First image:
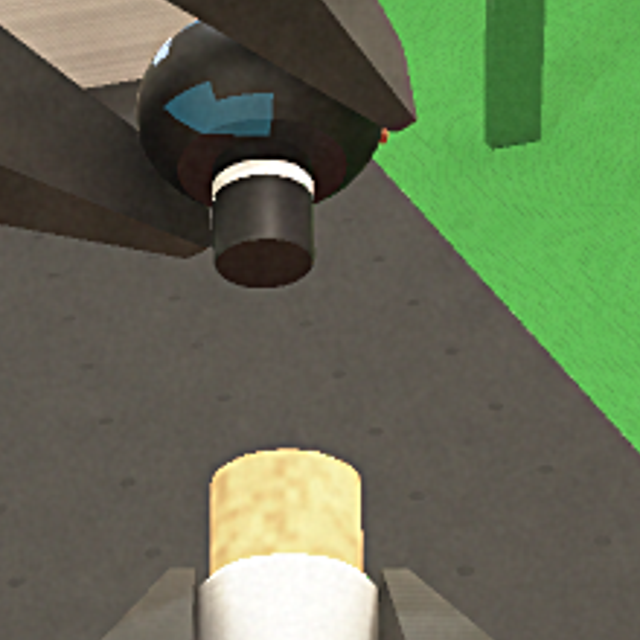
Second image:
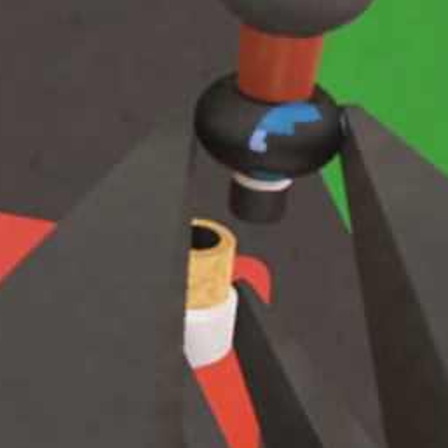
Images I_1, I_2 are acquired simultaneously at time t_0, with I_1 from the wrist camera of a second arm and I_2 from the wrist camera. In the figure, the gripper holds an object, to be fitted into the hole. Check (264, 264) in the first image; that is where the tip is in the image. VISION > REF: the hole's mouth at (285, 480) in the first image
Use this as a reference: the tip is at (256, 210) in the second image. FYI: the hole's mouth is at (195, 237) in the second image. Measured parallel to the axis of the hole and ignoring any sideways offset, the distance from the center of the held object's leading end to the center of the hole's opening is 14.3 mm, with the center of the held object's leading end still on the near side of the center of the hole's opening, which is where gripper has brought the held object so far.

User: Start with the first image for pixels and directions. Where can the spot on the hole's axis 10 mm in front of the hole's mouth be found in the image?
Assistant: (284, 392)

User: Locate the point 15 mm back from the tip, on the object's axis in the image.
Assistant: (261, 125)

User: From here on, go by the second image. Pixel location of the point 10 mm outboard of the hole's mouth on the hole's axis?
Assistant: (199, 189)

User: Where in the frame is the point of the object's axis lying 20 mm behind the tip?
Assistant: (272, 100)

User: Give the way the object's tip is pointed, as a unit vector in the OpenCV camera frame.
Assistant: [-0.12, 0.90, 0.42]

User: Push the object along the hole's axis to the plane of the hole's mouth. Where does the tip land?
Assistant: (246, 283)

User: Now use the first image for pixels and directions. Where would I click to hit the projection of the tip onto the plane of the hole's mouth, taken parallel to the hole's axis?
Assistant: (265, 400)

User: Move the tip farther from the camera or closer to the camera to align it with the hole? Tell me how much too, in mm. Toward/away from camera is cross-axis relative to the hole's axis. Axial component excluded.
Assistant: 17.5 mm farther

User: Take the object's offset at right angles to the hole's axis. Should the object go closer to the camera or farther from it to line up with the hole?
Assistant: Farther

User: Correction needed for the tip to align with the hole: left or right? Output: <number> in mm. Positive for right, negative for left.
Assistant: 1.9

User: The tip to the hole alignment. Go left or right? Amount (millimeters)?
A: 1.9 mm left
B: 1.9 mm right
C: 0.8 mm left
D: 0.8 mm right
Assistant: B

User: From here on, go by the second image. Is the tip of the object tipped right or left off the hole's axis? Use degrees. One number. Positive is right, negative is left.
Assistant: -1
